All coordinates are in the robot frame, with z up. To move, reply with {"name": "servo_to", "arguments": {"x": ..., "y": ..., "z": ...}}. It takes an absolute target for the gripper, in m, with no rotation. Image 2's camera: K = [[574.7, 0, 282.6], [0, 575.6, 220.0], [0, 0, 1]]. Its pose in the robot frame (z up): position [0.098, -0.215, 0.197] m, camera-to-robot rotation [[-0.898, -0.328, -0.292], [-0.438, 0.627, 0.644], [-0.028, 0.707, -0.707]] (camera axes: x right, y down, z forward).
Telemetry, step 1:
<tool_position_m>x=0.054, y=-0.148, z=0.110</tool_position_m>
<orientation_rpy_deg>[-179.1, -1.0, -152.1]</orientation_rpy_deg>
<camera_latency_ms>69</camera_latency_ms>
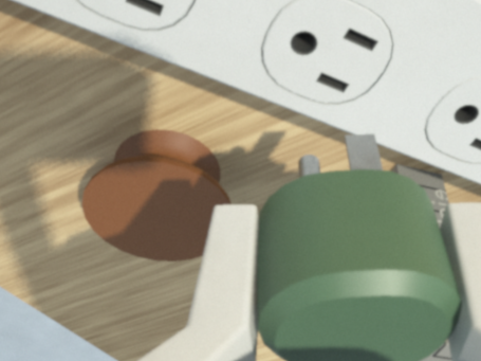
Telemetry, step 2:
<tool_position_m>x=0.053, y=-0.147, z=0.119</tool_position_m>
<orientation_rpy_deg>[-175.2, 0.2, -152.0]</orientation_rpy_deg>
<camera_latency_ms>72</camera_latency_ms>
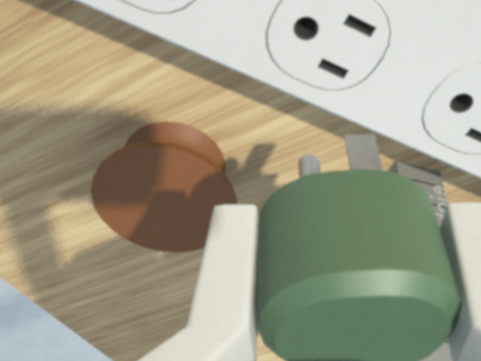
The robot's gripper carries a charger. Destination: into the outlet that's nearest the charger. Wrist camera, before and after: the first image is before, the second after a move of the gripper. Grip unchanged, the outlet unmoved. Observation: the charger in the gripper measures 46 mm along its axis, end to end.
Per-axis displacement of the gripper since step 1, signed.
x=-0.001, y=0.001, z=0.009

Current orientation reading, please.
[-175.2, 0.2, -152.0]
